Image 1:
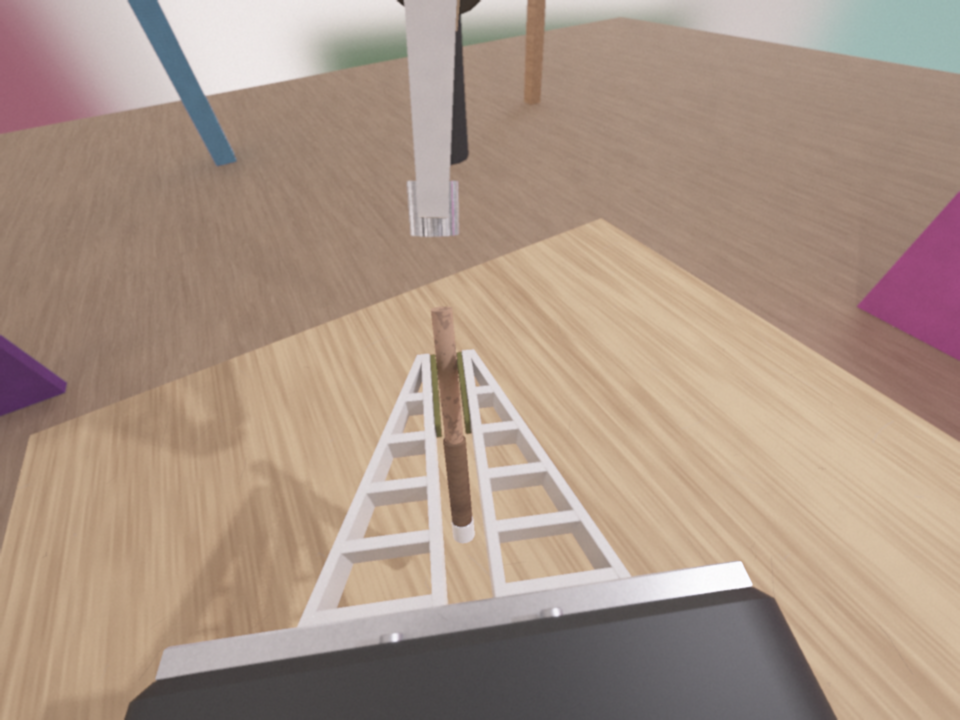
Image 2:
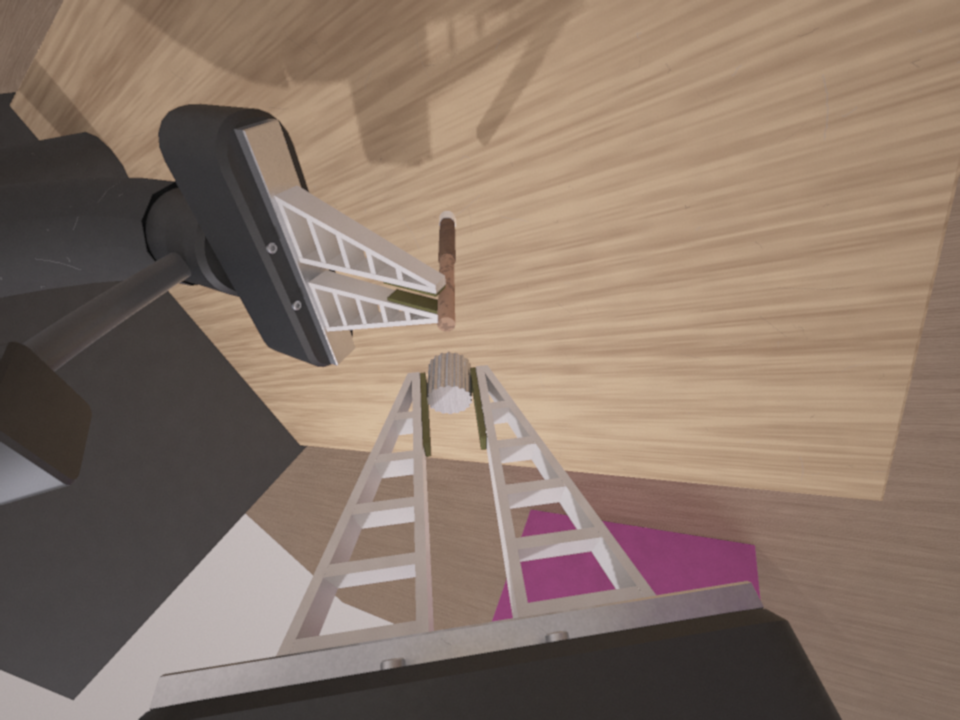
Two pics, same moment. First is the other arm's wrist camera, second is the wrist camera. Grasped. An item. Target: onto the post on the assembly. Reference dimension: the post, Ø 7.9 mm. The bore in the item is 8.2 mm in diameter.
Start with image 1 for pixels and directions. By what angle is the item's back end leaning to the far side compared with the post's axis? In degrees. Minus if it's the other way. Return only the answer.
-1
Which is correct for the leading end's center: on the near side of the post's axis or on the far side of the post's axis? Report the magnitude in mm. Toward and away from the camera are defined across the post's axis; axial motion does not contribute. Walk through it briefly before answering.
Image 1: leading end at (434, 234), post at (441, 309)
Image 2: leading end at (449, 366), post at (446, 324)
Let g be the gap along the axis, d the offset away from image 1's camera, and s the offset to the right in image 1
s ≈ 0.3 mm
In image 1 it looks 25.4 mm out along the axis: 0.97 g + 0.25 d = 25.4
In image 2 it looks 1.5 mm across the axis (right is positive): 0.99 d + 0.1 s = 1.5
Solving: g = 25.8 mm, d = 1.5 mm
So: far side, 1.5 mm
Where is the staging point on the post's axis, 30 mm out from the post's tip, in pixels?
(432, 221)
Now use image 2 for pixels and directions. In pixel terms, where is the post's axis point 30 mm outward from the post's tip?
(445, 374)
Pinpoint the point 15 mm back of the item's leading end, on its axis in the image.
(449, 397)
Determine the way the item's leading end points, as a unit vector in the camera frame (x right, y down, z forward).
[-0.04, -0.72, 0.69]
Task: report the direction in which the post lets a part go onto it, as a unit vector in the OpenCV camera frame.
[-0.06, -0.69, 0.73]
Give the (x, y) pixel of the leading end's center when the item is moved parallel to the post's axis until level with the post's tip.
(449, 325)
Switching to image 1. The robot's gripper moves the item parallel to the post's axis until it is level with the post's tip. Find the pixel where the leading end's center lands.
(442, 307)
